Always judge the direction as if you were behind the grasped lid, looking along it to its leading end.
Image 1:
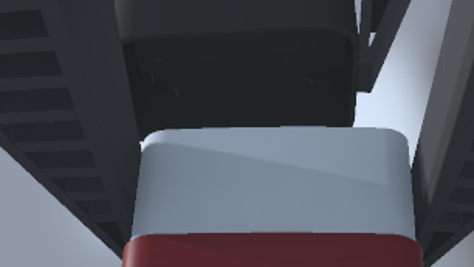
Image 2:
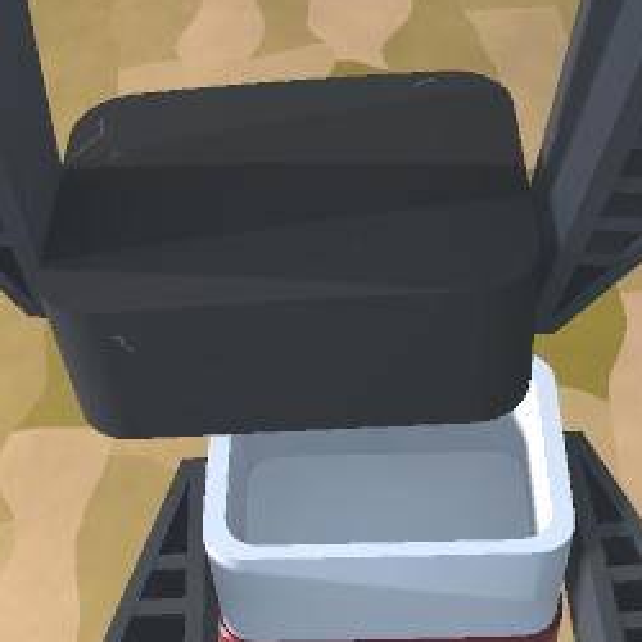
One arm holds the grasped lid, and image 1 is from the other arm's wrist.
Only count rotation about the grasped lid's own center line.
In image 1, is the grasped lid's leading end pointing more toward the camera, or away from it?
Toward

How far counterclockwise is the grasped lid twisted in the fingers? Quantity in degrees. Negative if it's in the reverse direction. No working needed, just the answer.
0
